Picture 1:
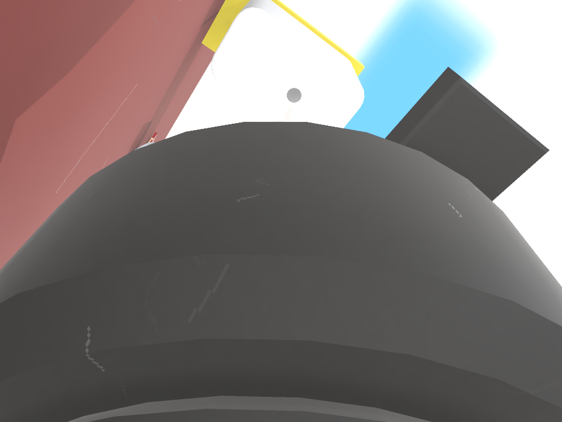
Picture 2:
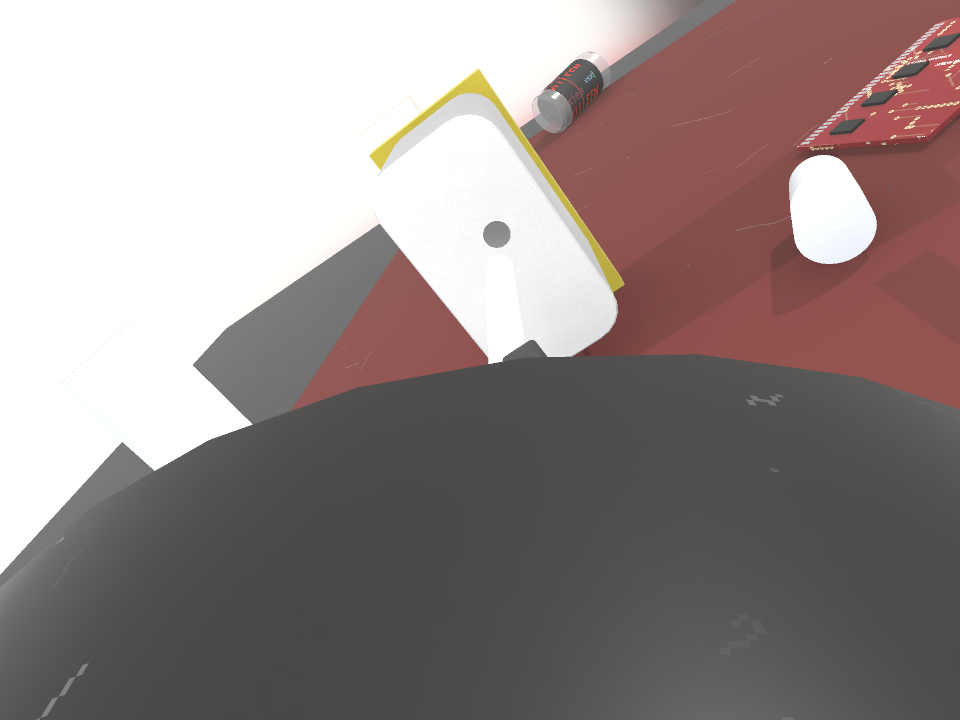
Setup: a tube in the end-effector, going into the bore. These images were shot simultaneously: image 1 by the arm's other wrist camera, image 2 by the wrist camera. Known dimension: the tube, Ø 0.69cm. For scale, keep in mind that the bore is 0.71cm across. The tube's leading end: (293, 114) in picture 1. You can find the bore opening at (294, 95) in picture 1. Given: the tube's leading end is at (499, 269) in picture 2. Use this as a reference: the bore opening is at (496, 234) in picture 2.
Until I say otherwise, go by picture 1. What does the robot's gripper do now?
It's lined up and straight, so push it straight in.
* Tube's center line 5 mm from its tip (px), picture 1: (293, 118)
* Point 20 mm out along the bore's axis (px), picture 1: (293, 108)
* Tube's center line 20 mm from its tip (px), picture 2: (503, 302)
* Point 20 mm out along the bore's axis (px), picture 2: (499, 259)
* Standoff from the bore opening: 27.3 mm
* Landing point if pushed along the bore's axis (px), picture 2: (496, 234)
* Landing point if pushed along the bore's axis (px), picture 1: (294, 95)
